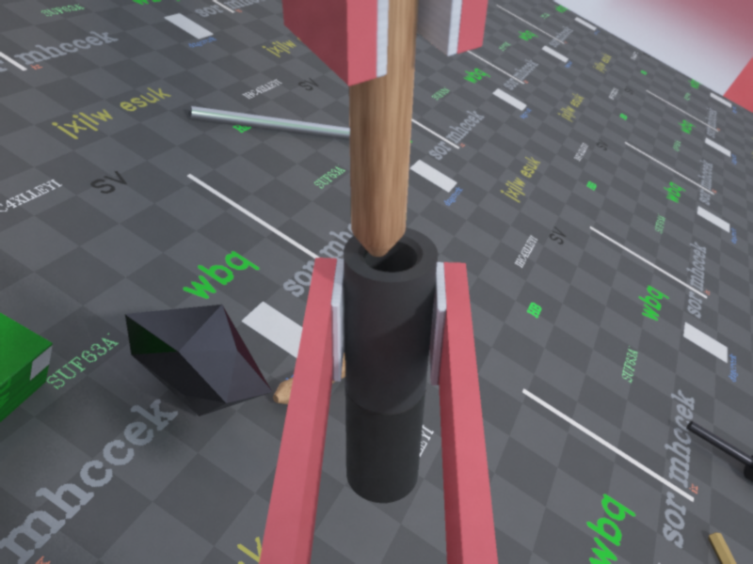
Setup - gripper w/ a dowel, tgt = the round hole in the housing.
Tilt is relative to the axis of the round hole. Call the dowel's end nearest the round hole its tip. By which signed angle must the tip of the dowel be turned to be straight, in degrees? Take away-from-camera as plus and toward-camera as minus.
-7°
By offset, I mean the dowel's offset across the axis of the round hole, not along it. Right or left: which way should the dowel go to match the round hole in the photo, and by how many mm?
Right, 2.4 mm
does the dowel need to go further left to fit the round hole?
no
